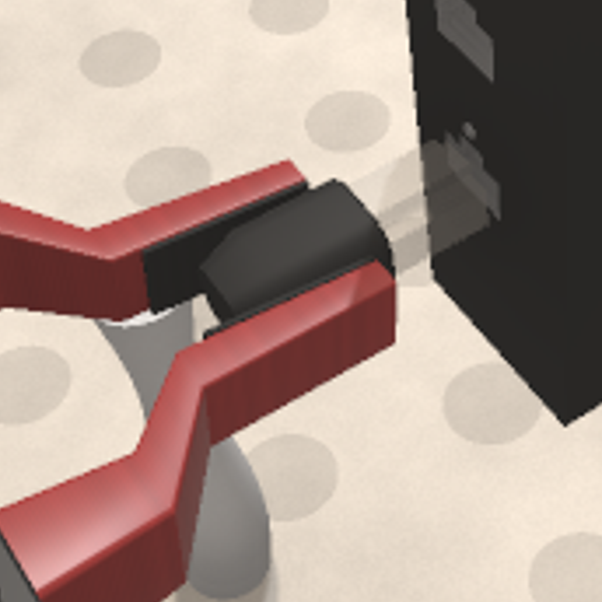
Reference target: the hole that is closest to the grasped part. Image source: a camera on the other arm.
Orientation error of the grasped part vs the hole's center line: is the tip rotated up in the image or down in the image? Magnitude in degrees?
0°
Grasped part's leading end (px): (462, 181)
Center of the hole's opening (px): (472, 175)
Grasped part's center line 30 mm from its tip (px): (264, 288)
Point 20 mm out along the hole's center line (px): (343, 245)
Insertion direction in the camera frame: [0.83, -0.47, 0.31]
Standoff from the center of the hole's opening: 0.16 cm
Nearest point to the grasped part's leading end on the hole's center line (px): (462, 181)
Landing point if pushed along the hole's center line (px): (472, 175)
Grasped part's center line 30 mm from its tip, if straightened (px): (264, 288)
